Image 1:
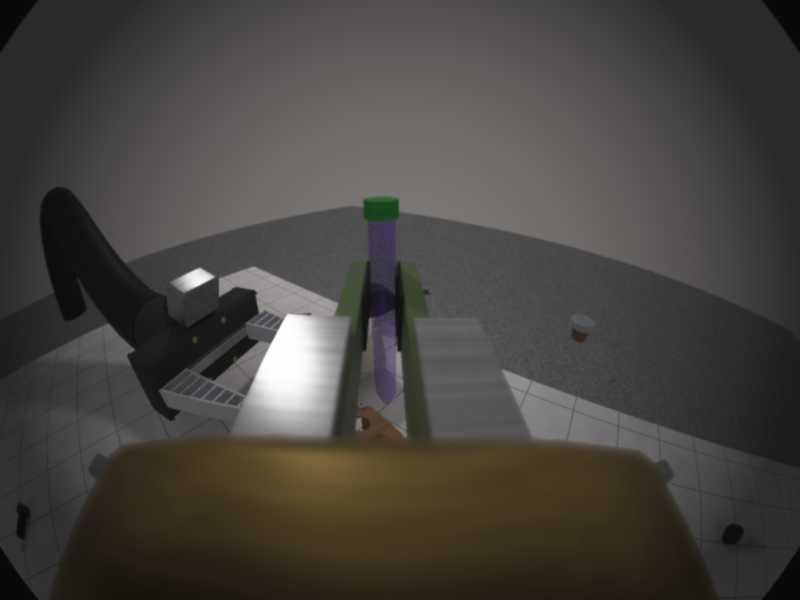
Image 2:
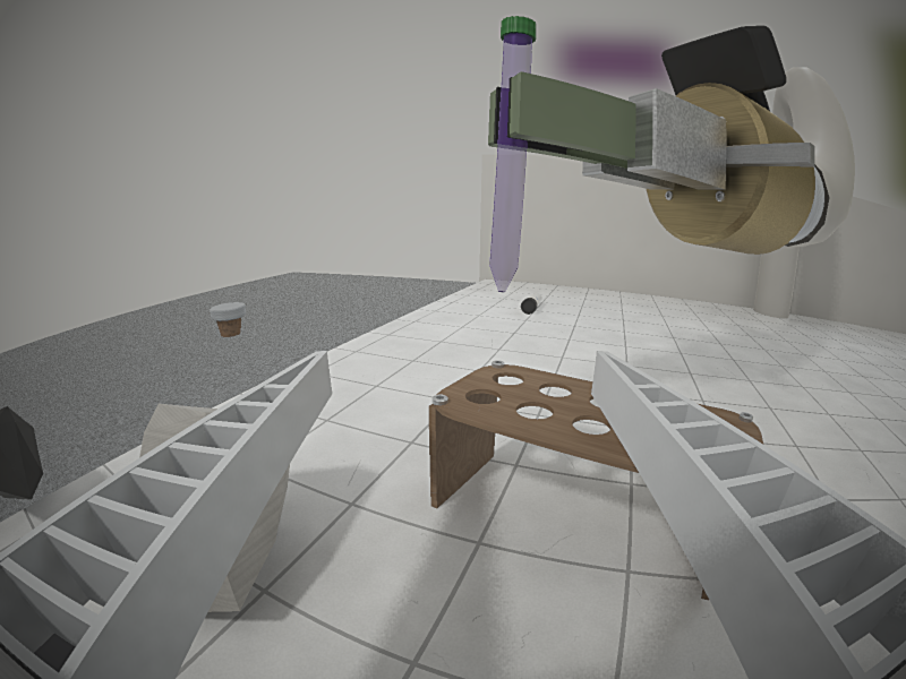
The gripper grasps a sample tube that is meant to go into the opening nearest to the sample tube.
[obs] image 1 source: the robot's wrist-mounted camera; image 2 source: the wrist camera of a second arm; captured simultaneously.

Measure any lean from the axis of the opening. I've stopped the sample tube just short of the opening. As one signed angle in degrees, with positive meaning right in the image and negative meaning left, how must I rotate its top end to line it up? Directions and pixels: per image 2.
-3°

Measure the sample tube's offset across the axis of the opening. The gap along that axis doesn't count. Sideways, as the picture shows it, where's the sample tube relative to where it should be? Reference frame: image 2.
Too far left

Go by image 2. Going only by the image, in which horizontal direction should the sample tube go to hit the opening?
Rightward

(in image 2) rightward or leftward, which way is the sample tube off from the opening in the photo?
leftward

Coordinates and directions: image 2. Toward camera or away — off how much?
2.4 mm away from the camera.

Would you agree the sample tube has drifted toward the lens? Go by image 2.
No

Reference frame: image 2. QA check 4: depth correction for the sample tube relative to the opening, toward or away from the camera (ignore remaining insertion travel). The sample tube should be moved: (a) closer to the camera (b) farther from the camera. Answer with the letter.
a
